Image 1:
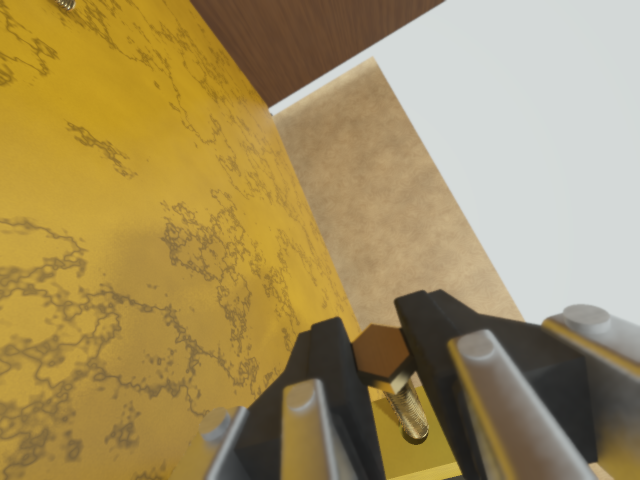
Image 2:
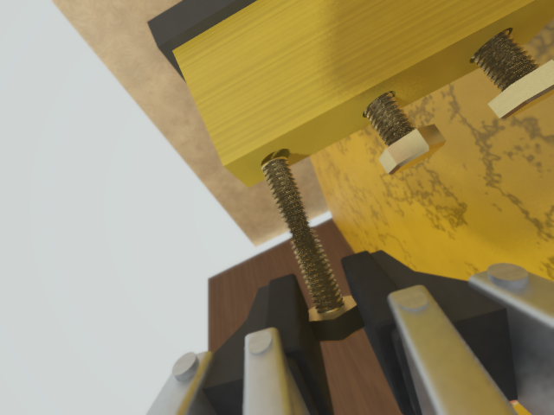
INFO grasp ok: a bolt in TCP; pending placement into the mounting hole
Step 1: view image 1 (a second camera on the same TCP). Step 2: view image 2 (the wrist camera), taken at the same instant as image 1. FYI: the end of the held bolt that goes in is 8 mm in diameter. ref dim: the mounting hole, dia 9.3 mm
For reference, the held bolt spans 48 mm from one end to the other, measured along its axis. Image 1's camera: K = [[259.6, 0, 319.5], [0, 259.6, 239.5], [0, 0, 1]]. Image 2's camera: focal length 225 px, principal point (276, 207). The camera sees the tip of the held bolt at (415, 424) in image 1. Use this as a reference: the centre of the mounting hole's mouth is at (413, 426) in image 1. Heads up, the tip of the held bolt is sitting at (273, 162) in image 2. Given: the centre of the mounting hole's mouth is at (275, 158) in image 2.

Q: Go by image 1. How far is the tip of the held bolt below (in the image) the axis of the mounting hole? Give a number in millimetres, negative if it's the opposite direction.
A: 0
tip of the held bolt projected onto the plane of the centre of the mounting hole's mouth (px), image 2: (272, 160)
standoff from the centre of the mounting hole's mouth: 1 mm
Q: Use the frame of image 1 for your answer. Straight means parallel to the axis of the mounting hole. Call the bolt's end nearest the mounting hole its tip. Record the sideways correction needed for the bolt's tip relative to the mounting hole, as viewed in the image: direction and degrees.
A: Right, 4°
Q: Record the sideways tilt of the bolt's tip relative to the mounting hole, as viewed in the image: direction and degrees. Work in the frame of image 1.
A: Left, 4°
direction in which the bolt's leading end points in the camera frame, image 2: [-0.36, -0.93, 0.12]
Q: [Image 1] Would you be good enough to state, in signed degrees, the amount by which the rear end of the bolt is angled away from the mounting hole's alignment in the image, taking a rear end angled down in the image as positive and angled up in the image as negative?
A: -7°
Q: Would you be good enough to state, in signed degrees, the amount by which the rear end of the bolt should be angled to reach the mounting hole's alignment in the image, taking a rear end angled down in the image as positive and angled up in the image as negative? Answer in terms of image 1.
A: +7°
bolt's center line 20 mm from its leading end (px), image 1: (403, 399)
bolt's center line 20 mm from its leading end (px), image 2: (299, 229)
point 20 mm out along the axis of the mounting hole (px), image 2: (308, 222)
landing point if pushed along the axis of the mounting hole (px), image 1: (415, 424)
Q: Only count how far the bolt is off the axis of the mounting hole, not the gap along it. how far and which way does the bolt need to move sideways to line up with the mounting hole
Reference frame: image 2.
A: 1 mm right
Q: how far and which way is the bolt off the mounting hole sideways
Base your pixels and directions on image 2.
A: 1 mm left
